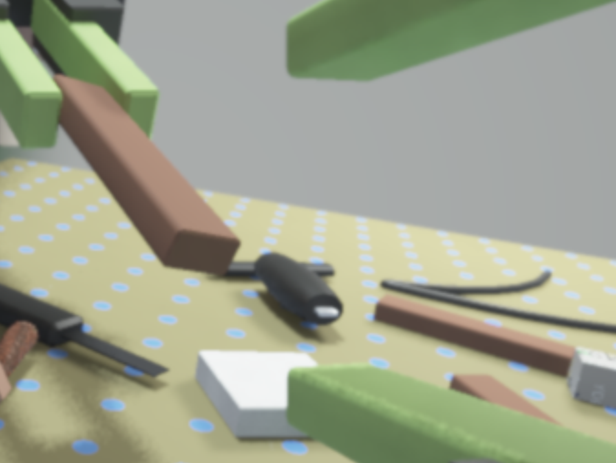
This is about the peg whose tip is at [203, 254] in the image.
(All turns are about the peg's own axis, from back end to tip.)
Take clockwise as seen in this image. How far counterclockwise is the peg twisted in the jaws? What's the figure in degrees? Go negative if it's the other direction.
-16
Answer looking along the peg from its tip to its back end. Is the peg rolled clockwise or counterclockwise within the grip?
Clockwise
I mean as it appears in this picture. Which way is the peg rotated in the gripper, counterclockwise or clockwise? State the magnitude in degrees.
16° clockwise
